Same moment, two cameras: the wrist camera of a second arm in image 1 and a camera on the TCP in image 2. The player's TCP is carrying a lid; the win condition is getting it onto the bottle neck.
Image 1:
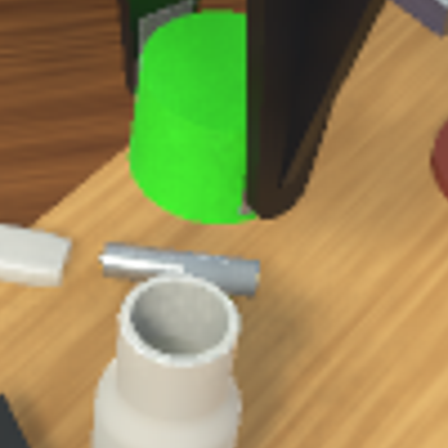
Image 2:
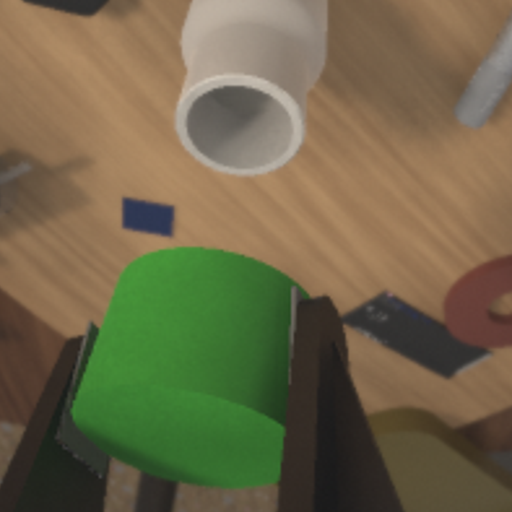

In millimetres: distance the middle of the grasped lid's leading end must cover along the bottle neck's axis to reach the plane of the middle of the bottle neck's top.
44.1 mm
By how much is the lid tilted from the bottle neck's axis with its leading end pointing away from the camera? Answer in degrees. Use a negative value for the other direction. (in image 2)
-2
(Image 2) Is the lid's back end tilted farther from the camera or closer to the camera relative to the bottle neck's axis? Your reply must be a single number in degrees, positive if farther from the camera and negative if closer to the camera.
2
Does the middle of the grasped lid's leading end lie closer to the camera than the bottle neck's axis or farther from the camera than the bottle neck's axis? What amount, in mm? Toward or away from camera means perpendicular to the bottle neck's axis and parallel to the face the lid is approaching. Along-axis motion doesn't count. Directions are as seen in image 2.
Farther, 1.9 mm
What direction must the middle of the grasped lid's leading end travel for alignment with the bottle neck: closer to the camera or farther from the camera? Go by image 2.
Closer
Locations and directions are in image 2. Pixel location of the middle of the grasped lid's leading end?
[216, 310]
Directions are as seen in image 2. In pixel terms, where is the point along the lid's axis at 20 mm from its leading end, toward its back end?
[191, 419]
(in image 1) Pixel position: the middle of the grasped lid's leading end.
[209, 163]
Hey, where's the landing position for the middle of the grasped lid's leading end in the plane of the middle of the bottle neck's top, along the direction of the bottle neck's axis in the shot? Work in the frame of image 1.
[188, 313]
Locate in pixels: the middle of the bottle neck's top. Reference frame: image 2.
[239, 129]
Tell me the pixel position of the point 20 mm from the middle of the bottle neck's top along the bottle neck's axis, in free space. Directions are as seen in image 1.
[188, 254]
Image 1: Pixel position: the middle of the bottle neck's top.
[179, 317]
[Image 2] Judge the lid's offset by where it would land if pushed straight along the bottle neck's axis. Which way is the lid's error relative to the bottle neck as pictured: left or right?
Right
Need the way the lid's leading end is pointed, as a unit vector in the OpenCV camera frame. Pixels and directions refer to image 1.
[-0.08, 0.60, 0.79]
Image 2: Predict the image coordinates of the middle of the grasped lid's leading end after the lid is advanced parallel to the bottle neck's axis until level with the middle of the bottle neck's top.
[244, 137]
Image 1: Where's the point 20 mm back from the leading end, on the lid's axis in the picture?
[225, 86]
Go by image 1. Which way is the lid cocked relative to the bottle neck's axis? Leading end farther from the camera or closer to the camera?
Farther
